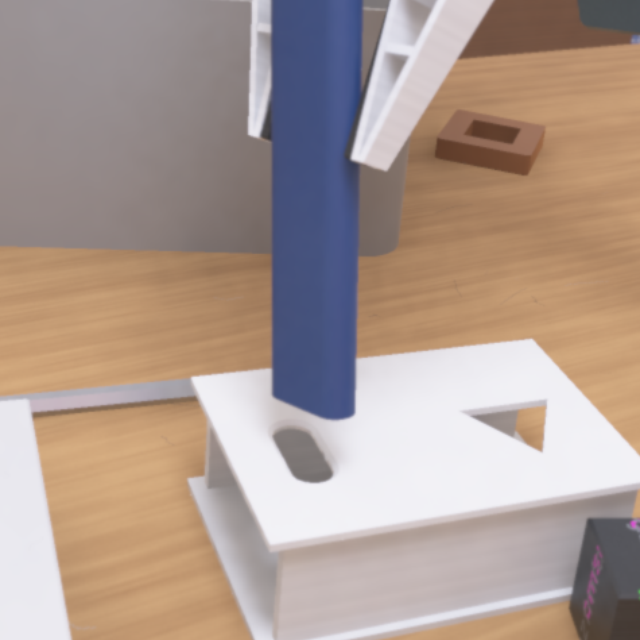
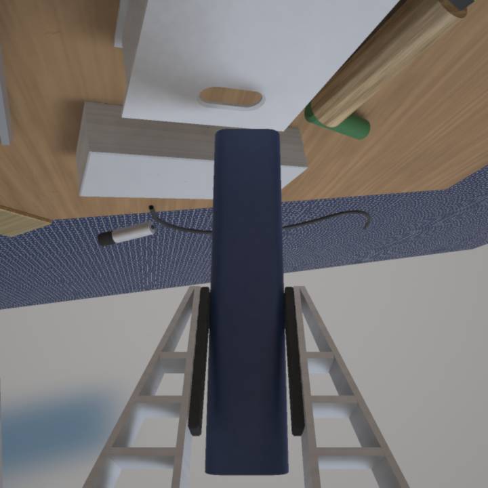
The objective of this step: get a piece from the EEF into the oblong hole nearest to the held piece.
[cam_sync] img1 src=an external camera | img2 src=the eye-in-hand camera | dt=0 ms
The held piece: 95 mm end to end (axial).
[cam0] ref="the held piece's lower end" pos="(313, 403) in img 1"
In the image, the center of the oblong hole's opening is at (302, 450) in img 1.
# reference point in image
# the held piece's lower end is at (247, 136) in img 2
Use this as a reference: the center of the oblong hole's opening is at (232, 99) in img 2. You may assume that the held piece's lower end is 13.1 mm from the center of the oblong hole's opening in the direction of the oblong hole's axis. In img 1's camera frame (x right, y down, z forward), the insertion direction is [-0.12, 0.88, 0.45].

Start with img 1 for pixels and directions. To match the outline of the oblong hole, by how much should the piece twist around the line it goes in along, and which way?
Clockwise, 24°.

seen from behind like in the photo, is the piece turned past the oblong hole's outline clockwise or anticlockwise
anticlockwise

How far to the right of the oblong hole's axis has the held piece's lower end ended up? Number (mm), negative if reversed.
1.3

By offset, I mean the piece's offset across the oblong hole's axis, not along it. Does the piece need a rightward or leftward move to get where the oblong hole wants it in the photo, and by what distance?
Leftward, 1.3 mm

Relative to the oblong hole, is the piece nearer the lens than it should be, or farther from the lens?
Nearer

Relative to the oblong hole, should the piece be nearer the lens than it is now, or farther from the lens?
Farther

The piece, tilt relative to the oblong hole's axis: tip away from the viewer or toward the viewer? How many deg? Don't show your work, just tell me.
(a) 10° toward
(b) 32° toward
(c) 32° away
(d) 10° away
a

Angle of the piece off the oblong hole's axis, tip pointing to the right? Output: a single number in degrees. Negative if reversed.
4
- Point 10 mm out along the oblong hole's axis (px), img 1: (306, 408)
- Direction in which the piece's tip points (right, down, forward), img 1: [-0.04, 0.95, 0.30]
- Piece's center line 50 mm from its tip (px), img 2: (247, 290)
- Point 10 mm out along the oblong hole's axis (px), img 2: (237, 127)
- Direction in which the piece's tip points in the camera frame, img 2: [0.00, -0.95, 0.30]
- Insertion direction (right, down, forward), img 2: [-0.17, -0.96, 0.23]
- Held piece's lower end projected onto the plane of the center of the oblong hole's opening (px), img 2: (240, 100)
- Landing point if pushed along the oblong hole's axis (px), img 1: (308, 457)

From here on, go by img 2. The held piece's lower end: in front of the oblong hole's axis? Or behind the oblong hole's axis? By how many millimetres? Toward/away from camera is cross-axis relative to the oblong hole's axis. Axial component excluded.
Behind, 1.2 mm
